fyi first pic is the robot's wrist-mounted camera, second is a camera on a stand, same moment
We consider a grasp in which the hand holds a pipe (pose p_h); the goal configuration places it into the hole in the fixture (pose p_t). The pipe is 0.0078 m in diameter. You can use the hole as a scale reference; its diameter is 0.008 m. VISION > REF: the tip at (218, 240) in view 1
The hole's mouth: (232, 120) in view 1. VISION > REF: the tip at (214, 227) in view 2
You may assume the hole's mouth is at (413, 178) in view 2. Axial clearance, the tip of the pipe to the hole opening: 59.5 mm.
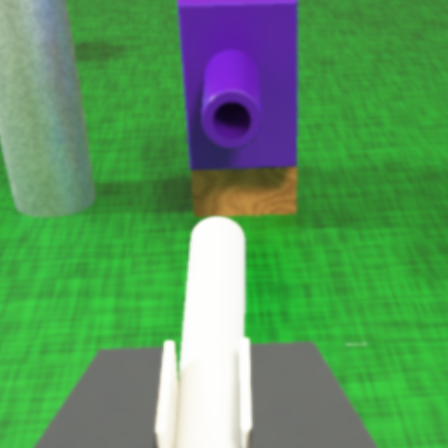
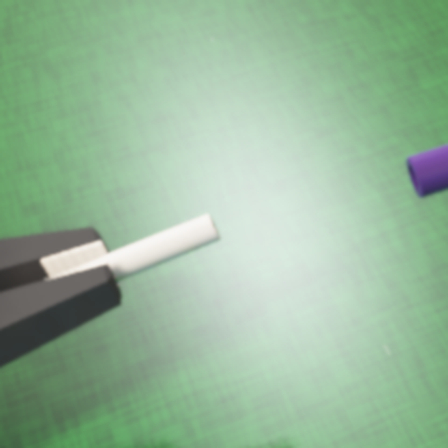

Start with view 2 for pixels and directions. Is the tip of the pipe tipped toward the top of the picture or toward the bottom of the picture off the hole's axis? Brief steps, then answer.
Tip at (214, 227)
20 mm back along its center line: (148, 254)
If it were straight, that would be at (144, 248)
The difference has a component of 5.9 px toward the bottom of the picture
At about 3.74 px/mm, that's 5.9 / 3.74 = 1.6 mm
Its tail end leans asin(1.6 / 20) = 5° that way, so its tip points toward the top of the picture
Answer: Up
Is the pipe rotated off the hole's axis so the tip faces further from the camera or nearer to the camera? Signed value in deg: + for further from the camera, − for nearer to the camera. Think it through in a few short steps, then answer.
If it were straight, the pipe would be seen about 90° from end-on
It's seen about 95° from end-on
Its tail end leans 95 - 90 = 5° further from the camera, so its tip points nearer to the camera
Answer: -5
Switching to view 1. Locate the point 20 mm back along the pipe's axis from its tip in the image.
(214, 326)
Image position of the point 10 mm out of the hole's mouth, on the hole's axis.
(232, 137)
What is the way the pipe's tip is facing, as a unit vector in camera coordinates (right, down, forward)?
[-0.01, -0.68, 0.73]
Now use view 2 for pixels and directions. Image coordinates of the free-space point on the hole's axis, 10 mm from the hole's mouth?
(382, 187)
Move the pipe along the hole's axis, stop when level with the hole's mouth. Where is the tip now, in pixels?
(409, 166)
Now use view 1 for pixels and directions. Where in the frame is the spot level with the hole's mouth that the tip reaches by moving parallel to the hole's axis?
(221, 107)
